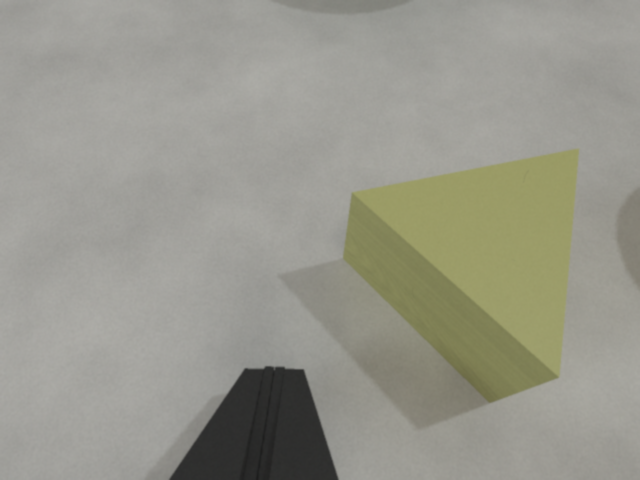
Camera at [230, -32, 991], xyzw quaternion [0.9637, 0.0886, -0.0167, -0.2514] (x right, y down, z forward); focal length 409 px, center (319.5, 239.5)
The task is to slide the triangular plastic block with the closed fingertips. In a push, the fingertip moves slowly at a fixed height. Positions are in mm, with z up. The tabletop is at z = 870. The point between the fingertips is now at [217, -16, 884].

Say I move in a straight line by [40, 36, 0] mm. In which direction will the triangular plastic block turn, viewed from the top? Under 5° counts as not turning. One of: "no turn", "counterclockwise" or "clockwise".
no turn

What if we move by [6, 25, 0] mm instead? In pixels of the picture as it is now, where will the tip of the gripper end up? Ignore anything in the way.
[316, 296]
